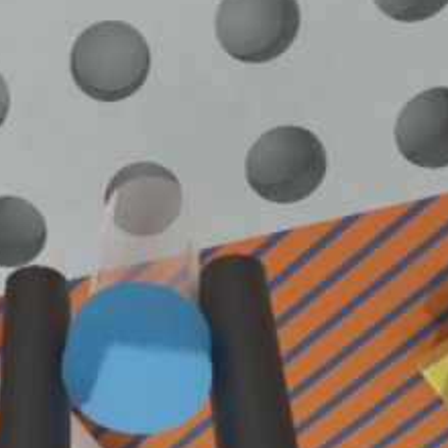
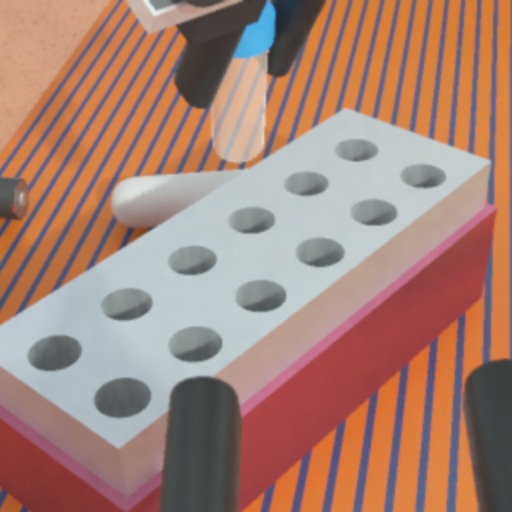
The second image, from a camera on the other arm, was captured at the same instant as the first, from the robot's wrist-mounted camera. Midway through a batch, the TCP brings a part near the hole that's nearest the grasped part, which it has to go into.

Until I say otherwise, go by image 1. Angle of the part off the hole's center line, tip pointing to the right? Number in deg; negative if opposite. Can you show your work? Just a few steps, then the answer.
Tip at (151, 215)
30 mm back along its center line: (140, 322)
If it were straight, that would be at (160, 279)
The difference has a component of 17.5 px to the left
At about 8.38 px/mm, that's 17.5 / 8.38 = 2.1 mm
Its tail end leans asin(2.1 / 30) = 4° that way, so its tip points to the right
=> 4

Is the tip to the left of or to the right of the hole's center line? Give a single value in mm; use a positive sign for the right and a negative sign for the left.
-0.6

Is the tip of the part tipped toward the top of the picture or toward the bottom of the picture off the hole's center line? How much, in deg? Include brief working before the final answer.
Tip at (151, 215)
30 mm back along its center line: (140, 322)
If it were straight, that would be at (160, 279)
The difference has a component of 45.3 px toward the bottom of the picture
At about 7.78 px/mm, that's 45.3 / 7.78 = 5.8 mm
Its tail end leans asin(5.8 / 30) = 11° that way, so its tip points toward the top of the picture
=> 11° up

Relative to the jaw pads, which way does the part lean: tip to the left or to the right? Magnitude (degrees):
5° right

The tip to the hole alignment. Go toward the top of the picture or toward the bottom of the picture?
Down
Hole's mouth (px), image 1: (143, 199)
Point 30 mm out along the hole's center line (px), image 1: (148, 241)
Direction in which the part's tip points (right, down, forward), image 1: [0.19, -0.48, 0.86]
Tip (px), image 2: (237, 146)
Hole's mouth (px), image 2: (260, 295)
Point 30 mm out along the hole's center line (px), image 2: (258, 210)
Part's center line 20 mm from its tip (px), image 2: (238, 86)
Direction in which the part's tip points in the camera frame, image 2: [0.01, 0.58, 0.81]
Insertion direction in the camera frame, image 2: [0.06, 0.73, 0.68]
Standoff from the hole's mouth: 46.1 mm
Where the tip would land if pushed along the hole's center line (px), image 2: (243, 281)
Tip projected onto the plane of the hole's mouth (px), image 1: (142, 156)
